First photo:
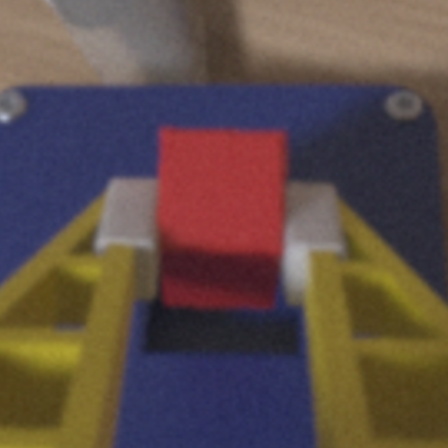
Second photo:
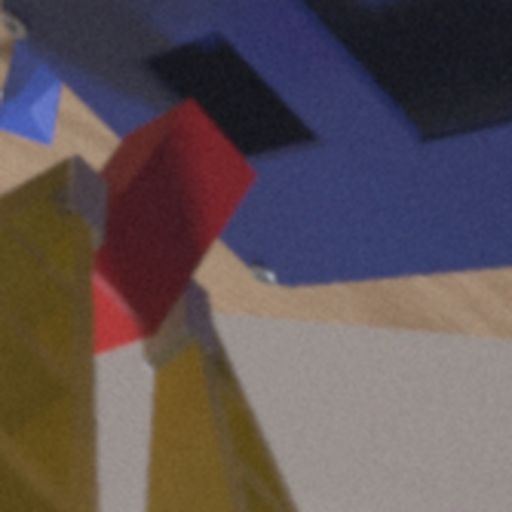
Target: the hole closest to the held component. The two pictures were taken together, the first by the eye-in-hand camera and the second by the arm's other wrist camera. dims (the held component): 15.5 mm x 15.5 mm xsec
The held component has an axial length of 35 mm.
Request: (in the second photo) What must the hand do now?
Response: Swing the held component's rear end 15 deg away from the camera, pivoting on its tip. Then guide it straight in.

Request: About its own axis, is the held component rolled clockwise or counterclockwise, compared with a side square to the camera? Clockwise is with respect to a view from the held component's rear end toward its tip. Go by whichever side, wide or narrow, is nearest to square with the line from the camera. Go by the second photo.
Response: Clockwise
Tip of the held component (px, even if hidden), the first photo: (220, 255)
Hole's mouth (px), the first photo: (224, 280)
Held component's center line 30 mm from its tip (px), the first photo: (222, 200)
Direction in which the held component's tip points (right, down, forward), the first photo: [0.01, 0.27, 0.96]
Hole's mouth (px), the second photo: (225, 102)
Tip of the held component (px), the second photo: (192, 151)
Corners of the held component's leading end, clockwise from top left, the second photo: (134, 132), (192, 101), (253, 170), (193, 197)
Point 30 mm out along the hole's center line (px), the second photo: (117, 245)
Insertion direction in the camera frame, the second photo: [0.57, -0.74, 0.36]
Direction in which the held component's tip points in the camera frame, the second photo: [0.47, -0.66, 0.59]
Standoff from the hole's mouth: 10.9 mm
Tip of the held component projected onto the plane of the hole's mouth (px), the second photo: (231, 100)
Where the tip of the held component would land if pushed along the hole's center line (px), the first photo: (223, 289)
